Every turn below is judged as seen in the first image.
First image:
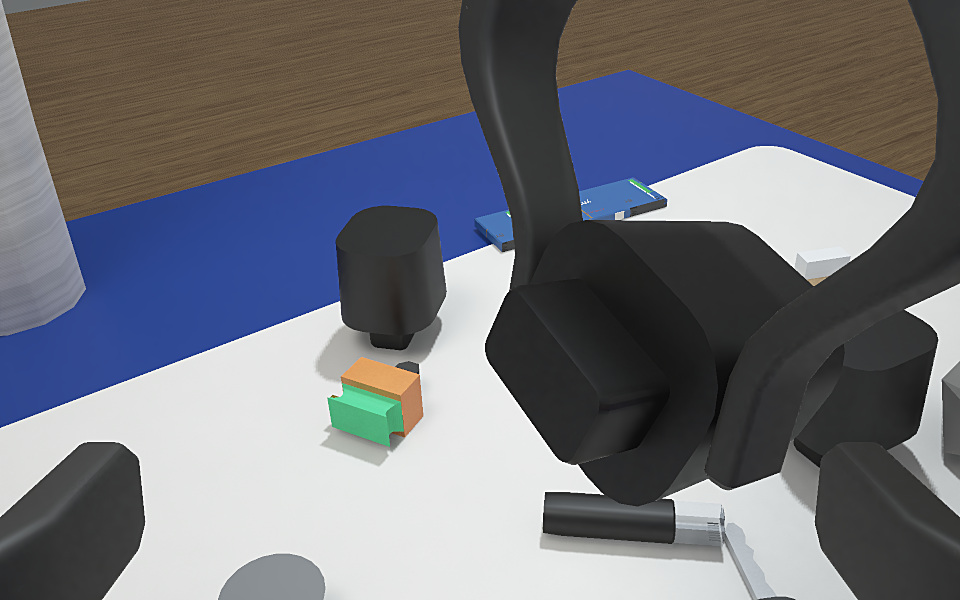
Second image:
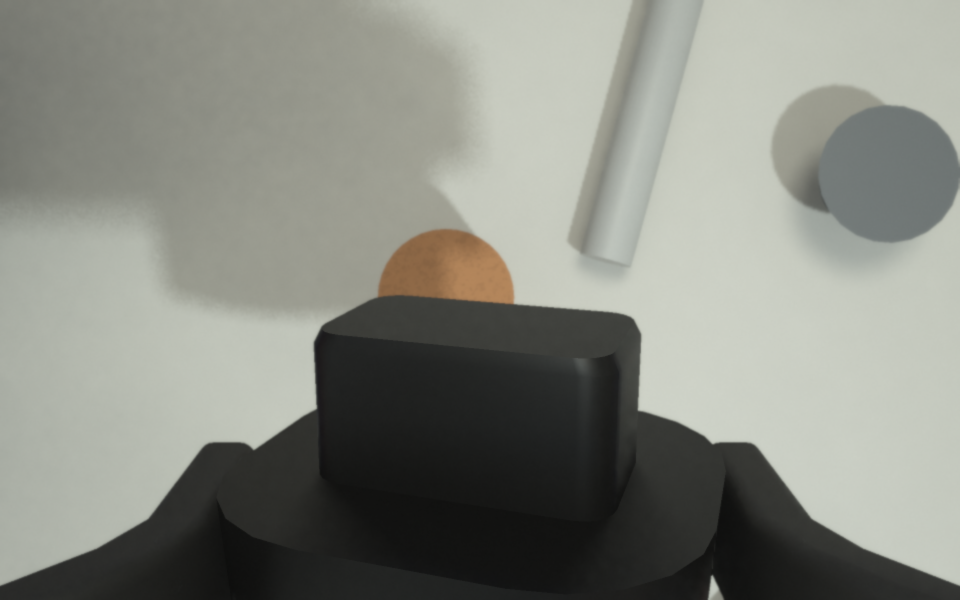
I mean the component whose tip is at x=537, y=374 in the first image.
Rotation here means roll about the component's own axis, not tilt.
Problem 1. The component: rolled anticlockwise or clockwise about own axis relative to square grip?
Clockwise
